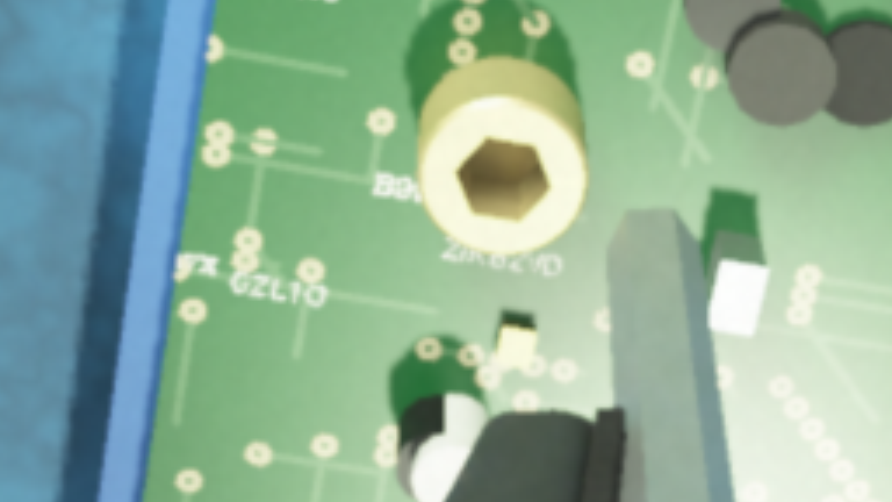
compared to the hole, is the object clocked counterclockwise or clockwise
counterclockwise
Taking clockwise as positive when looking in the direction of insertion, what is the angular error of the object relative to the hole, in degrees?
-15°
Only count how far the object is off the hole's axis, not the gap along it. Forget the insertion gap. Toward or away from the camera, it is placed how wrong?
Too much toward the camera
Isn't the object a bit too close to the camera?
Yes
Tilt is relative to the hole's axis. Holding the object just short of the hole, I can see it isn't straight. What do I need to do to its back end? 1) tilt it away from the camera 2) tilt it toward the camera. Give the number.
1
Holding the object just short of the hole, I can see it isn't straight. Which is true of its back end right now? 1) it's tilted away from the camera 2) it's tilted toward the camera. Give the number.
2
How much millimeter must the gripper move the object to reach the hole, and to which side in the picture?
10 mm to the left
